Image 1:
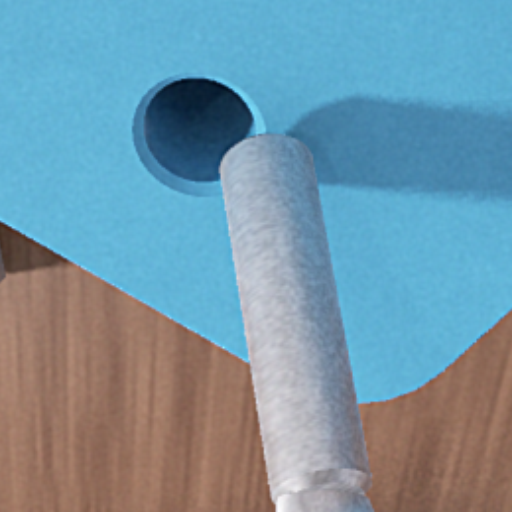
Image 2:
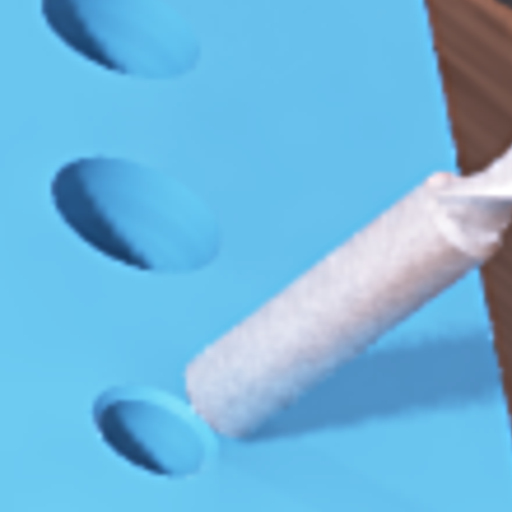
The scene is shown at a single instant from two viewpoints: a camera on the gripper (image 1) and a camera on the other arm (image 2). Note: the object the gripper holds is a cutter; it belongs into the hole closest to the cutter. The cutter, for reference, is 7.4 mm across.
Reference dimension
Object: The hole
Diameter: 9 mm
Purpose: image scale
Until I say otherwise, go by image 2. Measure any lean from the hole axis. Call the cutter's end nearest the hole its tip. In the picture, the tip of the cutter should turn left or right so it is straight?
right

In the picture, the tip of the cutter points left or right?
left

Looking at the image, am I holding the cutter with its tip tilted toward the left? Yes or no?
Yes

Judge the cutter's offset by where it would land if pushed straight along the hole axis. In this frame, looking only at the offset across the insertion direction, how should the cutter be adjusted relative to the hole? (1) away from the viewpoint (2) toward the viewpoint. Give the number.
2

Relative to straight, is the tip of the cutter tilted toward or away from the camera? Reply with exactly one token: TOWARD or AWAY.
AWAY

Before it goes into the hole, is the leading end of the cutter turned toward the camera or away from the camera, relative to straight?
away

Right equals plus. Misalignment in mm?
3.2 mm
